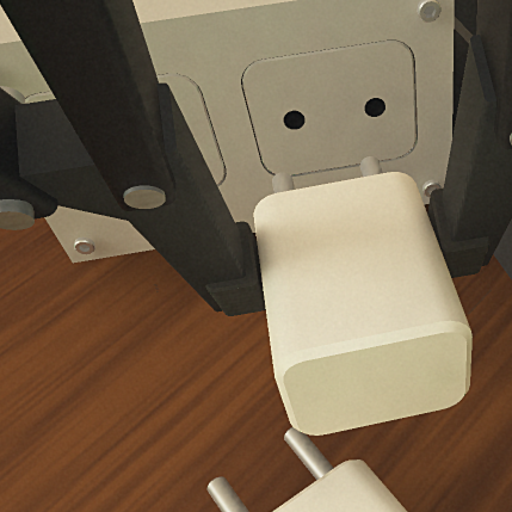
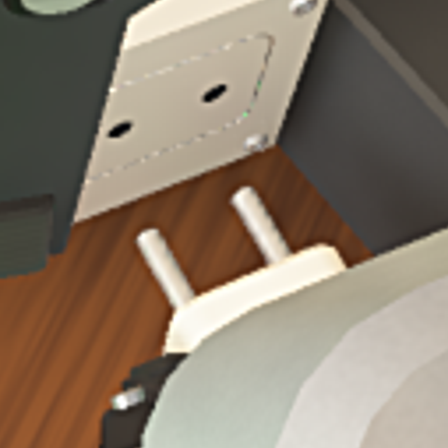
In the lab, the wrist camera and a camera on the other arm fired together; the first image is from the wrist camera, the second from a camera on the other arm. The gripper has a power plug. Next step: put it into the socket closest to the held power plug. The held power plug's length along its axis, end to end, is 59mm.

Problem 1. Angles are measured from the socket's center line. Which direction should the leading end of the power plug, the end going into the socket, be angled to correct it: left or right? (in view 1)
right

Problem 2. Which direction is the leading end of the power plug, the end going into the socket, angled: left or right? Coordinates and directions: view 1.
left

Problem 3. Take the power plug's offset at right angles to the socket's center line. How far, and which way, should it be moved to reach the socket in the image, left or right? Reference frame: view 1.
4.5 mm right

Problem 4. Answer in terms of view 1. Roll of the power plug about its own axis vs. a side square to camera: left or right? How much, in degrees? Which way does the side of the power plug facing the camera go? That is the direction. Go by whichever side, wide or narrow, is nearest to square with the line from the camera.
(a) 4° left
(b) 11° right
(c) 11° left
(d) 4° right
d

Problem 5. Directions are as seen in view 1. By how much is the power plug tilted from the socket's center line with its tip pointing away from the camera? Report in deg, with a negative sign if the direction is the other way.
1

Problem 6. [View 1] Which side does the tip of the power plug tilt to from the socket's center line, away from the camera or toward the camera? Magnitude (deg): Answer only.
away, 1°
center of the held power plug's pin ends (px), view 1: (326, 171)
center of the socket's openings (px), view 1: (334, 113)
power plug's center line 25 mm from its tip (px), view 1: (345, 249)
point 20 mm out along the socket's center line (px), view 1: (346, 167)
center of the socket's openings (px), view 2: (167, 111)
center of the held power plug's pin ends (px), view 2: (193, 213)
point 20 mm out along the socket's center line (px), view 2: (215, 203)
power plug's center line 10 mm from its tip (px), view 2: (220, 259)
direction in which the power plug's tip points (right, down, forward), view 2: [-0.43, -0.85, 0.30]
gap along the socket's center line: 20.3 mm
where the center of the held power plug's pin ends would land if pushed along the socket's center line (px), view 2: (145, 120)
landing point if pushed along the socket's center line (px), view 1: (315, 116)

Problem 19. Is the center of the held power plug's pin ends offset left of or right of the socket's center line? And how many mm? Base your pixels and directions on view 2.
left, 4.2 mm
